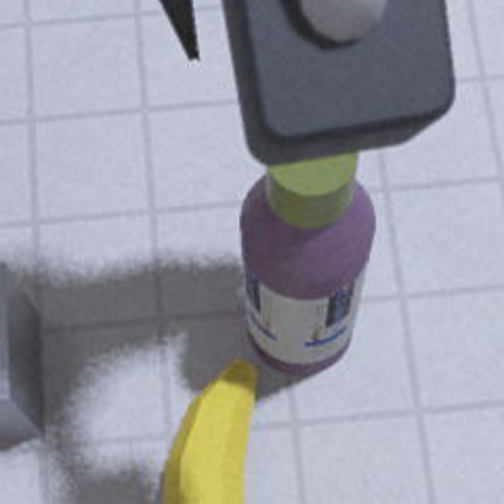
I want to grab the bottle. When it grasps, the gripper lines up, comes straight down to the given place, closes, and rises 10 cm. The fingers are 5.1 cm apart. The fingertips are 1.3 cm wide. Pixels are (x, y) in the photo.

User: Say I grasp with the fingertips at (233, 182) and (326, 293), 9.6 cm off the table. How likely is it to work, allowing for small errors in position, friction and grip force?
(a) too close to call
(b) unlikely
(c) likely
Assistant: a
